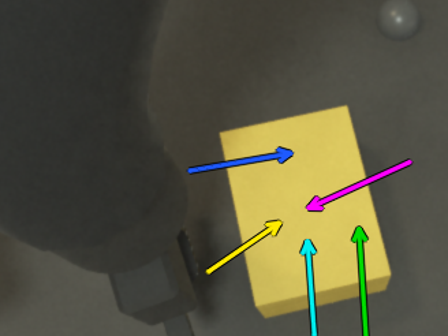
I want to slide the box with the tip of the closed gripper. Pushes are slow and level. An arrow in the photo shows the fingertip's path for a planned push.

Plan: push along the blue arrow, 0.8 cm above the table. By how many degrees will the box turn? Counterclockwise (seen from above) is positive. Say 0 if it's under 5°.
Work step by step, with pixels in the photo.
The push goes from [189, 170] to [290, 153].
In the photo, it goes mostly right.
The center of mass is at [305, 213]. Projected to the push's height, it's at [306, 220].
The push's line passes above the center of mass.
Pushing right, above the center of mass, turns it clockwise.
Answer: -36
